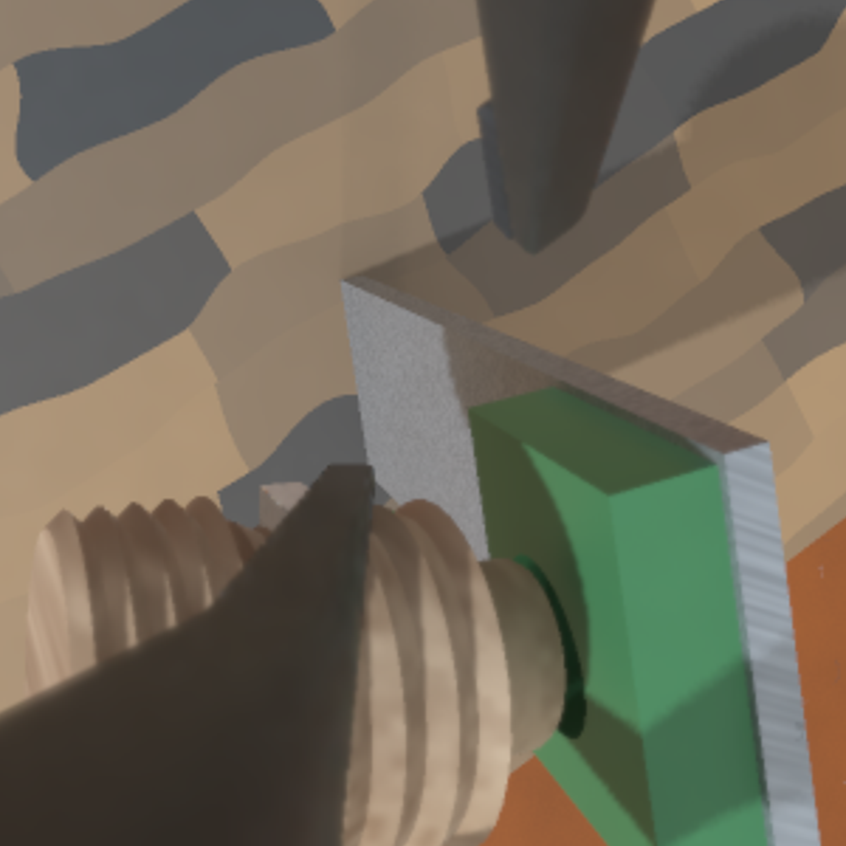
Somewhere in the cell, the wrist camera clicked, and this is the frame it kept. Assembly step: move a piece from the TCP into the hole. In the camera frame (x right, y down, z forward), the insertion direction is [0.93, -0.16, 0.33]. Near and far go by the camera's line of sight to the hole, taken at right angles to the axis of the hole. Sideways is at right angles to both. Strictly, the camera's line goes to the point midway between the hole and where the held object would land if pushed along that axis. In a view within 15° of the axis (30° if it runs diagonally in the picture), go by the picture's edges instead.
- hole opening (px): (544, 644)
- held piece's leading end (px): (519, 650)
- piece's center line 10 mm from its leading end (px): (436, 666)
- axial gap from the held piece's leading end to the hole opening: 5.0 mm
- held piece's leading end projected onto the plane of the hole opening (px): (561, 636)
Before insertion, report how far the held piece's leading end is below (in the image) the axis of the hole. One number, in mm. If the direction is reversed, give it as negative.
-0.2
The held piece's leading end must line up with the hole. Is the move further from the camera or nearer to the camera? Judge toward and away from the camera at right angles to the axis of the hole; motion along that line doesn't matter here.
further
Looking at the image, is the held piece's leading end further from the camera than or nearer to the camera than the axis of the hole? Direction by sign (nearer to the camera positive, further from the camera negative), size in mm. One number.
6.4
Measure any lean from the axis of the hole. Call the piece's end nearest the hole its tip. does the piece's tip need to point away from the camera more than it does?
no
